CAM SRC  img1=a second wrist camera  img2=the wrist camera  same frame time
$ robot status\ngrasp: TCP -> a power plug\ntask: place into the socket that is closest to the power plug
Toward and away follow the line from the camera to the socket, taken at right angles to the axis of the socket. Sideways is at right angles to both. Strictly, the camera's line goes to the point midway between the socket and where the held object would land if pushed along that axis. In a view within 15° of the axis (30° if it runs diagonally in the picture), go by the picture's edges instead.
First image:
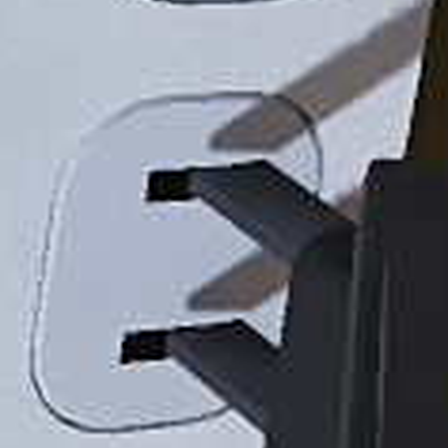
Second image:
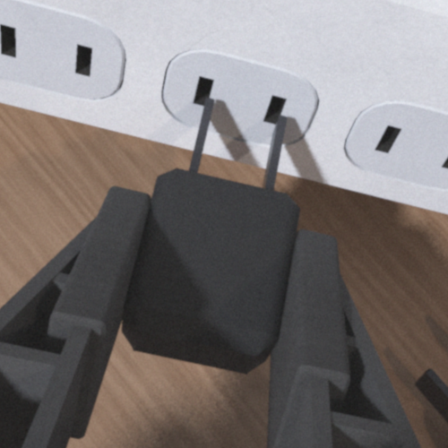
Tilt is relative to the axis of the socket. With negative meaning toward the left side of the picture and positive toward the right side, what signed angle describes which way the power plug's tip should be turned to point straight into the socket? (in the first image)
+5°

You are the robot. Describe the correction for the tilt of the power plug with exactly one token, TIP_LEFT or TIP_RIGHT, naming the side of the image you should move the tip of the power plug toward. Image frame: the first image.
TIP_RIGHT

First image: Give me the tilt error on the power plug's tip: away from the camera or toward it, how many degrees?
Toward the camera, 6°

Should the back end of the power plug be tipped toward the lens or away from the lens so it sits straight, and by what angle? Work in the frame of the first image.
Toward the lens, 6°

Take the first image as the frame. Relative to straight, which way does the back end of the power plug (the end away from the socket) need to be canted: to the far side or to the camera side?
Camera side

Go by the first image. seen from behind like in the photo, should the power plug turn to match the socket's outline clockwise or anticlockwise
clockwise

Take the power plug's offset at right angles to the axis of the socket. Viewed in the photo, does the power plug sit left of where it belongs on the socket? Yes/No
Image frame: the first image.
No

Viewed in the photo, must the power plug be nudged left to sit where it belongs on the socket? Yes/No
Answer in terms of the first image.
Yes

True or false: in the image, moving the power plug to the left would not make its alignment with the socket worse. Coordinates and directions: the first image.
True
